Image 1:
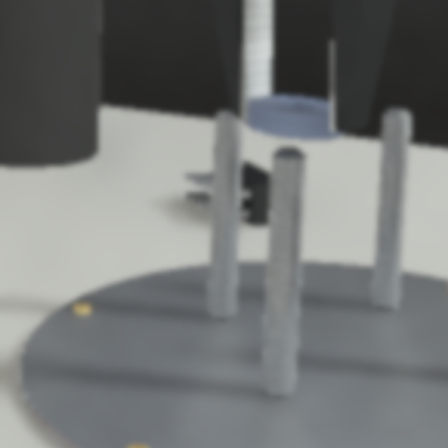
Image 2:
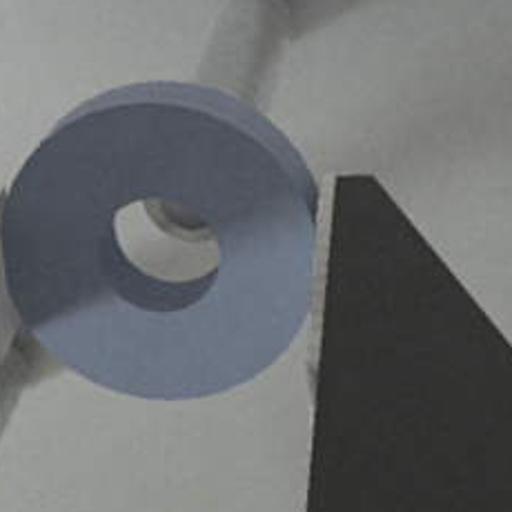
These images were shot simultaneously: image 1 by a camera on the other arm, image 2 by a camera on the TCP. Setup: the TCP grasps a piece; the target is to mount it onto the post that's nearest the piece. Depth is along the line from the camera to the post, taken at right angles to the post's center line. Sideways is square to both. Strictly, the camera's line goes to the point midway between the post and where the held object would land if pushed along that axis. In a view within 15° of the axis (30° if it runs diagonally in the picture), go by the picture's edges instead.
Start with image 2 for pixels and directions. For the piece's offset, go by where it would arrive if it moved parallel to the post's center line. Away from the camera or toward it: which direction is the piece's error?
Away from the camera.
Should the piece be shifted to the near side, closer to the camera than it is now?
Yes
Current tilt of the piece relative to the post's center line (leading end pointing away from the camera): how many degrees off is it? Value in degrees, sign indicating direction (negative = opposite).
-2
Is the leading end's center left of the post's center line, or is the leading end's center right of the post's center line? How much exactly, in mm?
1 mm left
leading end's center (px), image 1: (295, 129)
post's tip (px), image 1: (289, 148)
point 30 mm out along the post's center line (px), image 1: (295, 18)
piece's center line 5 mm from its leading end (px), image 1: (297, 108)
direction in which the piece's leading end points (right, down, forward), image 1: [-0.08, 0.98, 0.19]
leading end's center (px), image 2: (173, 227)
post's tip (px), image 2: (191, 199)
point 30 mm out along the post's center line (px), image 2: (134, 361)
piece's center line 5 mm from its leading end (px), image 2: (160, 252)
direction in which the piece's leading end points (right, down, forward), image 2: [0.02, -0.37, 0.93]
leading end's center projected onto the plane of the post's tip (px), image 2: (180, 207)
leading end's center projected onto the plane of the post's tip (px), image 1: (294, 148)
